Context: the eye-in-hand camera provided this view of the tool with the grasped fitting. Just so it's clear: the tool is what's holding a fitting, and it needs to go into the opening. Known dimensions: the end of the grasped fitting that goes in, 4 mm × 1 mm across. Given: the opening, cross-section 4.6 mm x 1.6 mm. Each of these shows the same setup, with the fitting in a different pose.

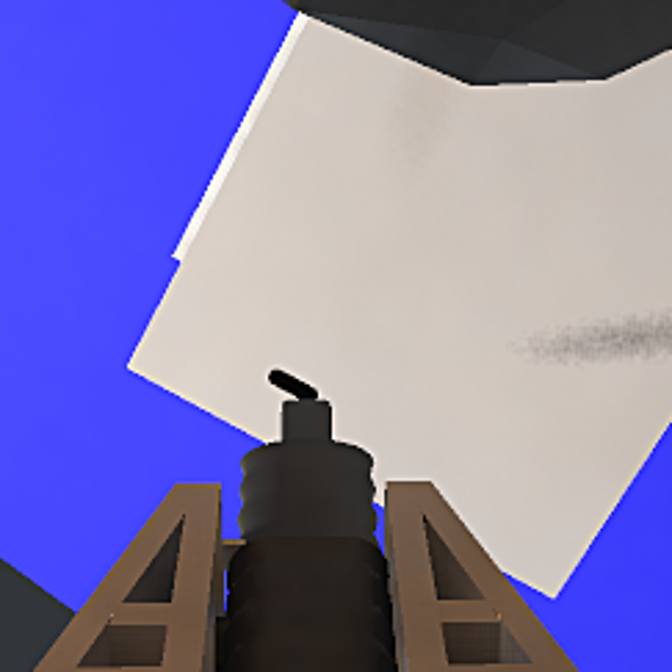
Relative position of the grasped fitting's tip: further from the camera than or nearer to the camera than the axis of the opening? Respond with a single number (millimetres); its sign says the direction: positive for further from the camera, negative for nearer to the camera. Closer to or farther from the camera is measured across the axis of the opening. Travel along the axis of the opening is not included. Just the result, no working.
-1.6

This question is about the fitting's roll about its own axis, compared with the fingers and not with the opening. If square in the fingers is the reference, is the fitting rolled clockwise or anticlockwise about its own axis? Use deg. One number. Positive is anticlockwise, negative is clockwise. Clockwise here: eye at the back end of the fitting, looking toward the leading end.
0

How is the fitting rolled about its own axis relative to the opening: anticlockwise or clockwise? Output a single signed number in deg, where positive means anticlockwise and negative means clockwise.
27

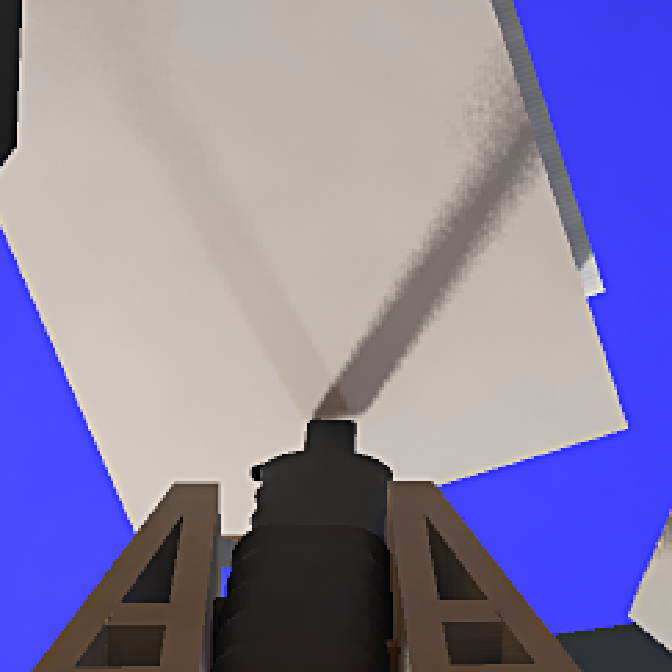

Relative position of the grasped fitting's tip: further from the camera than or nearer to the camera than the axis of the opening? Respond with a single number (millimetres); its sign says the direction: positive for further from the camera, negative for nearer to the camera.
-4.1

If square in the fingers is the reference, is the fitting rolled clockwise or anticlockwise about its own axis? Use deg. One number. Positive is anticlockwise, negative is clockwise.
0

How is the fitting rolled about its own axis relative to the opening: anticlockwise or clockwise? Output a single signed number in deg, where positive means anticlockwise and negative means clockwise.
-19

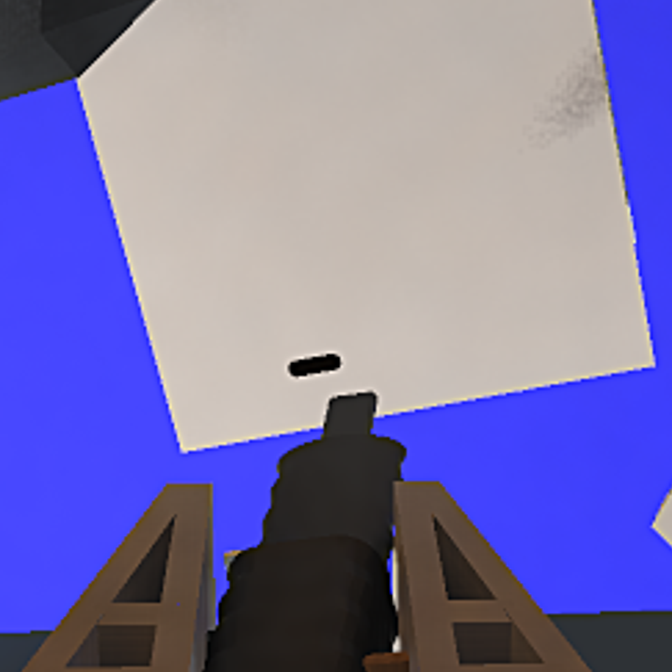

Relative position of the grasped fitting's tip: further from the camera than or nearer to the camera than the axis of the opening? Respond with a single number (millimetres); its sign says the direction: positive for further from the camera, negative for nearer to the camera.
-1.4

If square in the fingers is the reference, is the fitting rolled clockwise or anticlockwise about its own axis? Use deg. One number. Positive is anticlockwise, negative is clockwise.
13

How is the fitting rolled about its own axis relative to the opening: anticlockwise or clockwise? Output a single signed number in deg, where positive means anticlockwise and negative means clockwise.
1

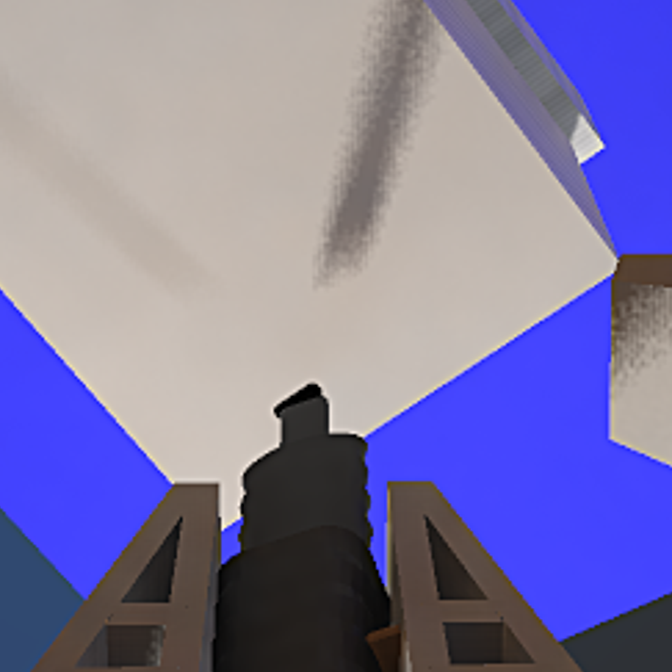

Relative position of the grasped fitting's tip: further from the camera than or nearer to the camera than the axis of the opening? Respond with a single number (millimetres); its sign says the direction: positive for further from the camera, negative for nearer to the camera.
-1.3

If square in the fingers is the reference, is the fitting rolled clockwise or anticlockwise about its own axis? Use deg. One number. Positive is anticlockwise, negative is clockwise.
21

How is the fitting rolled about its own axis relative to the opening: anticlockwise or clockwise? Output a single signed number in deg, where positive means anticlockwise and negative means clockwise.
-16

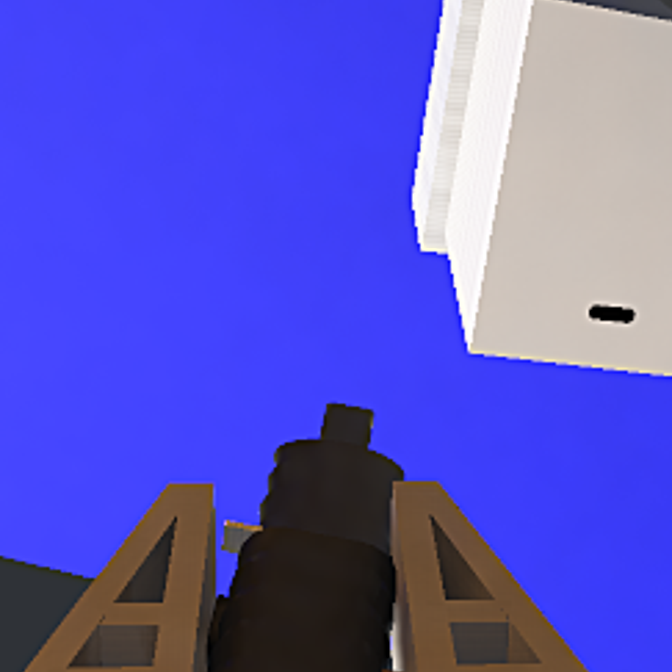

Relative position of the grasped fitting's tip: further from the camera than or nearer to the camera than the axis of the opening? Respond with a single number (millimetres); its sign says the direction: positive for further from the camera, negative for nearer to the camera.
-11.7

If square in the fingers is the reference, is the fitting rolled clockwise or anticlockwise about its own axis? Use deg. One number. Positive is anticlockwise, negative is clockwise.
-9

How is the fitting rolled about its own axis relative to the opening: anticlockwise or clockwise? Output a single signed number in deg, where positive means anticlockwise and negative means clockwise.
-1

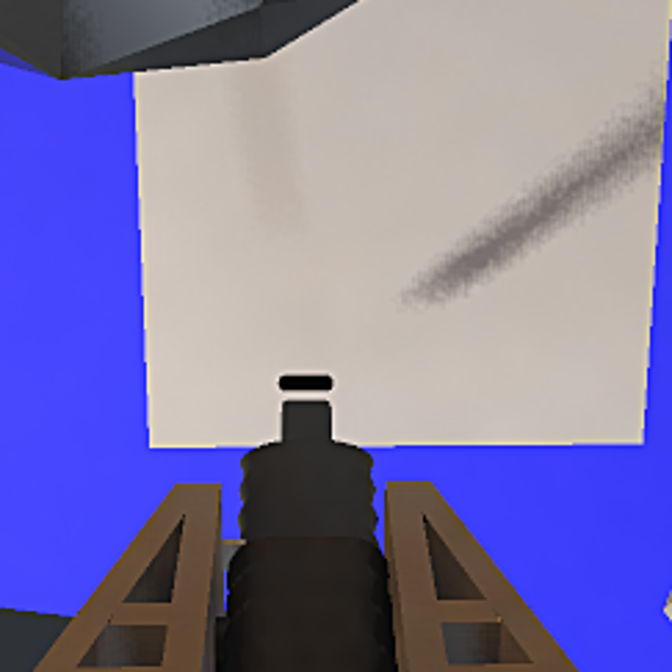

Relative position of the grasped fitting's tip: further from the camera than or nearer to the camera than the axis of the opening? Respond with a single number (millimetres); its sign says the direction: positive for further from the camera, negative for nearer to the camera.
0.0

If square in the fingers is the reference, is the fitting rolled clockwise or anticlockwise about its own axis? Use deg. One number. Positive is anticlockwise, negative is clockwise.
0

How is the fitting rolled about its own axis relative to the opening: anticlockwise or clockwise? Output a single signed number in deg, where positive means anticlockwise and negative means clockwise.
0

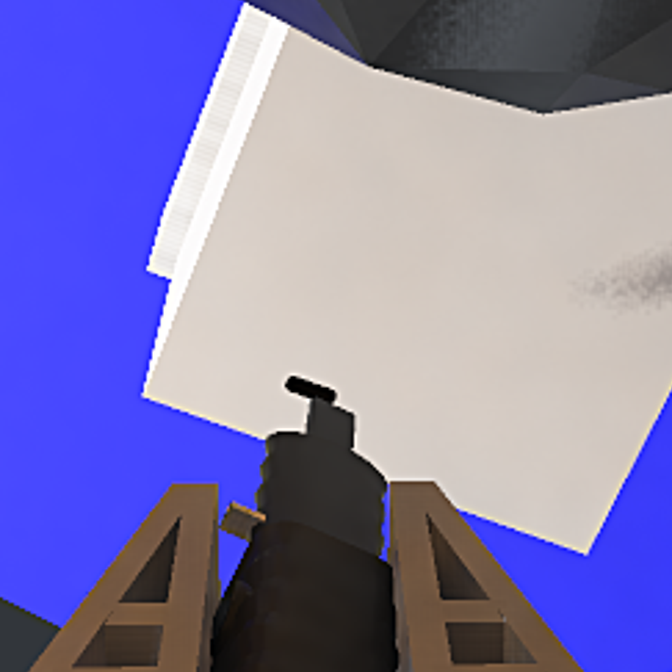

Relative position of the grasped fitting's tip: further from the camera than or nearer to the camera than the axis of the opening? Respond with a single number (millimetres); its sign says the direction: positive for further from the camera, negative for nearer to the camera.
-2.1

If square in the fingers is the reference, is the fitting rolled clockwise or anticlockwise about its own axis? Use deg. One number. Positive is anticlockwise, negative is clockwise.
-25

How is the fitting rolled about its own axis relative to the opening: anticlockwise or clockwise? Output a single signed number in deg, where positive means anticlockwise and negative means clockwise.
-3

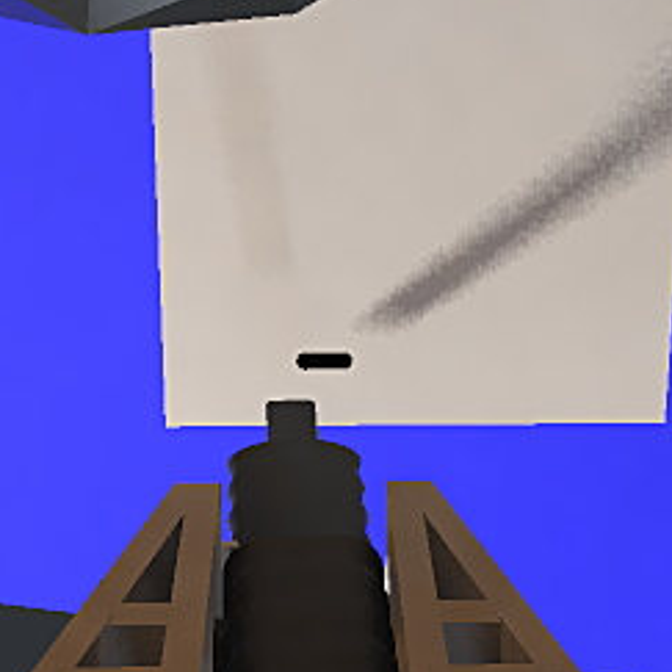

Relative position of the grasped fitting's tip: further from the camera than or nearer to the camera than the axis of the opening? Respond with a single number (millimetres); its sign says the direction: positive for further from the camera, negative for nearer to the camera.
2.5

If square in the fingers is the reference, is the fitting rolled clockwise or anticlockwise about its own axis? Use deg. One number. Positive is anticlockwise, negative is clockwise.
0

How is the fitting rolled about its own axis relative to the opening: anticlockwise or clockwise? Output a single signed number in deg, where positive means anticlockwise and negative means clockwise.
0
